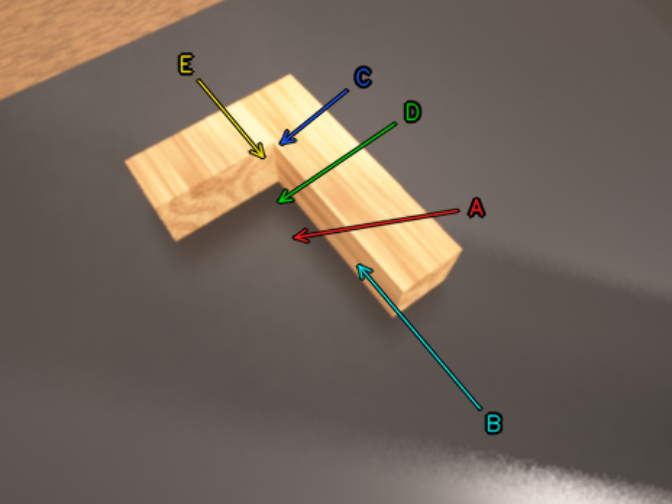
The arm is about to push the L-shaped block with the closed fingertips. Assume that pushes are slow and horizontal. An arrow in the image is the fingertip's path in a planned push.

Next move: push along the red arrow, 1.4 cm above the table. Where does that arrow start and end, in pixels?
From (457, 210) to (295, 237)

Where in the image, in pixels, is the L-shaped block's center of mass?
(294, 182)

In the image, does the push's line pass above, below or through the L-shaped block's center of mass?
Below it

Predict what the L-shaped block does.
It slides, and turns clockwise by about 35° (seen from above).
